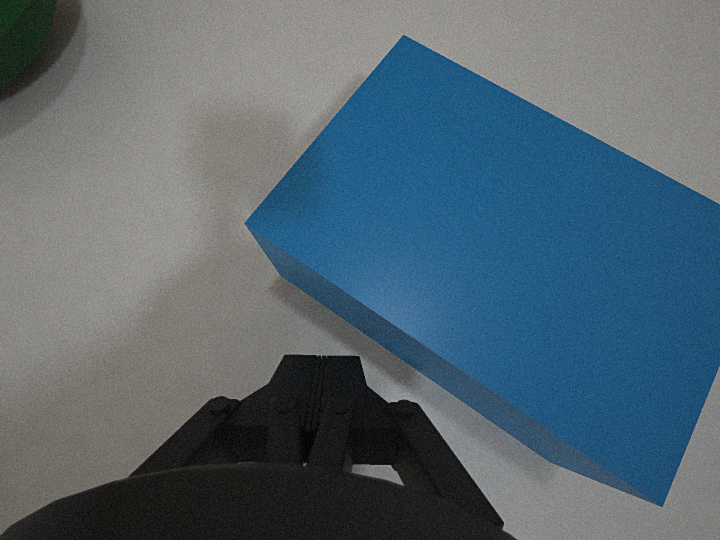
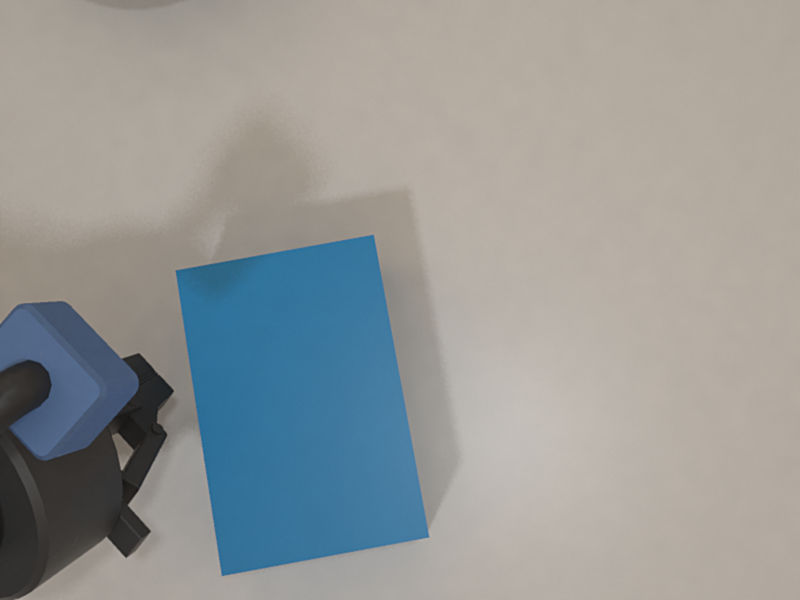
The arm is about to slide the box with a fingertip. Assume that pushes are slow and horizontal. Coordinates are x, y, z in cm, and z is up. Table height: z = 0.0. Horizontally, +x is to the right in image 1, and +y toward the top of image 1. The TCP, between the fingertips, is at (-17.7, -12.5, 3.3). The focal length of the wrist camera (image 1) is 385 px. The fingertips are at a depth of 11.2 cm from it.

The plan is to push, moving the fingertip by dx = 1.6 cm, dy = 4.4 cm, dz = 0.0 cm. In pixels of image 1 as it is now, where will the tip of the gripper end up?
(376, 231)

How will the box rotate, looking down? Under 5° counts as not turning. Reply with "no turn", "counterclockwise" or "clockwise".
clockwise

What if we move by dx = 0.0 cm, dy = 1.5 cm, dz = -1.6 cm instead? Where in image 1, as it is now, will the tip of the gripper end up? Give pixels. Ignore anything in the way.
(327, 328)

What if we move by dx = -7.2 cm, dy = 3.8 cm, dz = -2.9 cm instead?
(145, 273)

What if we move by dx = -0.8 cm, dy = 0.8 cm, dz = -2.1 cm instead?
(305, 348)
